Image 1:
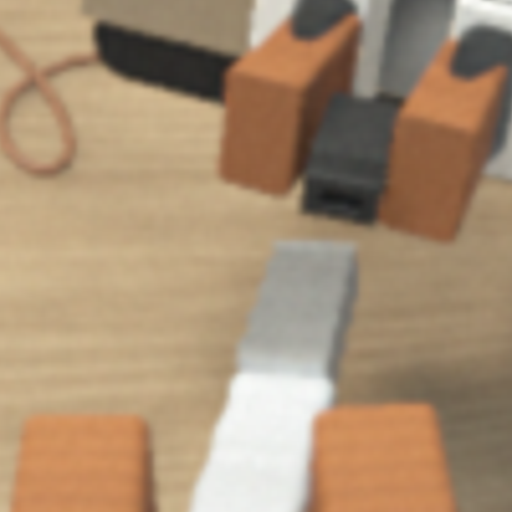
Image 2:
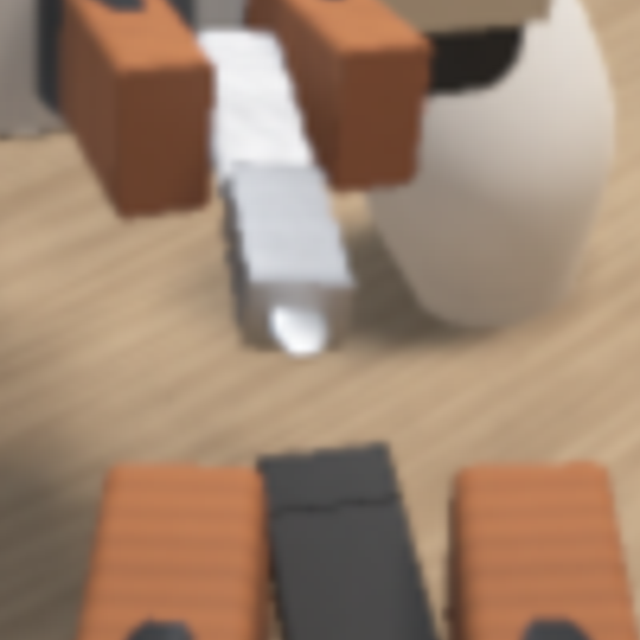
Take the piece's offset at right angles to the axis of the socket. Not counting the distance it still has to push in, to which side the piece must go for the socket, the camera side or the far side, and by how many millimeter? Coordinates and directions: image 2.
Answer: To the far side, 1.0 mm.

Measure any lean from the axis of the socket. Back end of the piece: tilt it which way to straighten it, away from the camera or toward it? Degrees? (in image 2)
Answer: Toward the camera, 3°

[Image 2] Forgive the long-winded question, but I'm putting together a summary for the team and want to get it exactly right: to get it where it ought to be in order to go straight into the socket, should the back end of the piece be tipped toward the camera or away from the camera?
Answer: Toward
